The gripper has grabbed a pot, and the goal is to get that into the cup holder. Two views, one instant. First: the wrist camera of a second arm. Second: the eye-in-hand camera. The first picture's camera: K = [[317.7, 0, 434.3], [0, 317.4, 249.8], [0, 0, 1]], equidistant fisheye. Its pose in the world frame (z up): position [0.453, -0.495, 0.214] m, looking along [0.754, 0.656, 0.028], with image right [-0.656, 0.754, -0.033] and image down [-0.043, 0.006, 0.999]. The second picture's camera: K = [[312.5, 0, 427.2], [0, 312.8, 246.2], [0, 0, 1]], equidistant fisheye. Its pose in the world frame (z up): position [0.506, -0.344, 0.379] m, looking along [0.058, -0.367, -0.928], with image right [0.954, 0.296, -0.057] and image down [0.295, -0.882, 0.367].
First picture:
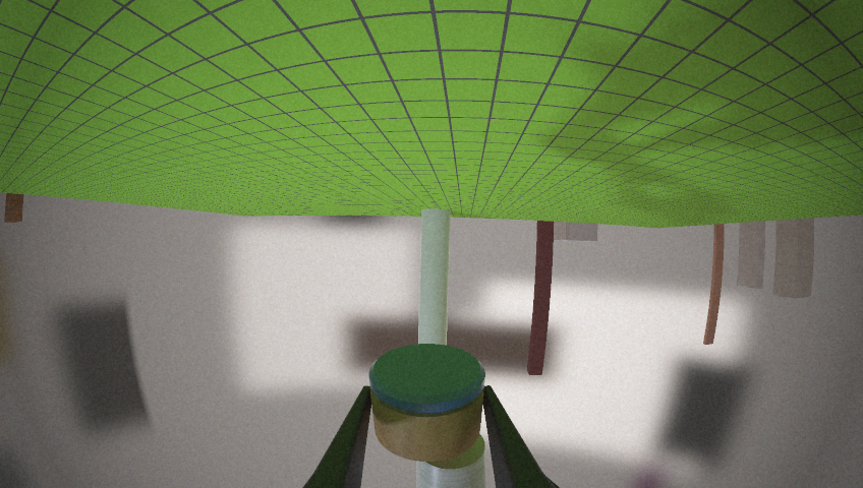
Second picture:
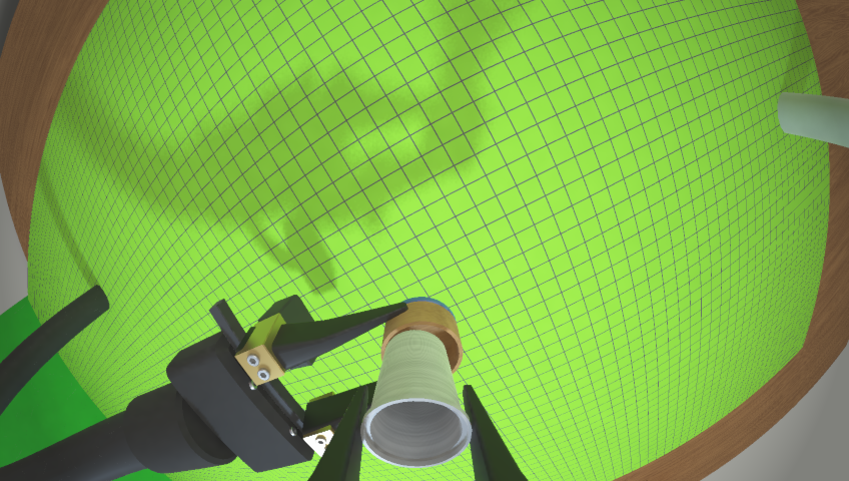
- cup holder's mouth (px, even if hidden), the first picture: (427,425)
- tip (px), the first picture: (451,445)
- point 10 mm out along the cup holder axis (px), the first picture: (427,445)
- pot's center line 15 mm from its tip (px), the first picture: (451,471)
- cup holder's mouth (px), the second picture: (422,356)
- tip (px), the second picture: (415,356)
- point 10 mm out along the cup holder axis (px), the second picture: (422,370)
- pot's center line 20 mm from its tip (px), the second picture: (415,388)
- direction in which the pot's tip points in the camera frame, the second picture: [-0.04, -0.25, 0.97]
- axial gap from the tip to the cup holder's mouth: 10.4 mm
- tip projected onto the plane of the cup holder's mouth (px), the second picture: (415,341)
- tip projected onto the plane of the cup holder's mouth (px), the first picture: (452,423)

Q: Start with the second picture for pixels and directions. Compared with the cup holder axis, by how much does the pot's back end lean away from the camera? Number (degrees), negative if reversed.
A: -3

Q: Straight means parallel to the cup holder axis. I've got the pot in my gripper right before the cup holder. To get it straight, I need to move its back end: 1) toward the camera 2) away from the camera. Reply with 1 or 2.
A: 2

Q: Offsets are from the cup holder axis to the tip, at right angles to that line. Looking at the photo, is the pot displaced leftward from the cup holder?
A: Yes

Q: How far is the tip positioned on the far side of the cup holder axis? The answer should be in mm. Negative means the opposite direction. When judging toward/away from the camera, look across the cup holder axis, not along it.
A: -7.9

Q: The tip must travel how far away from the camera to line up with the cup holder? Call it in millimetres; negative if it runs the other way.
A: 7.9

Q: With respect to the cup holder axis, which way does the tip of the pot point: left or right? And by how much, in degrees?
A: 0 degrees

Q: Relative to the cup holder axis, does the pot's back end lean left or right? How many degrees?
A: 0 degrees

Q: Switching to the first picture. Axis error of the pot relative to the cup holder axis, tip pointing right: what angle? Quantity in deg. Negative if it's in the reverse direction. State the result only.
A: -3
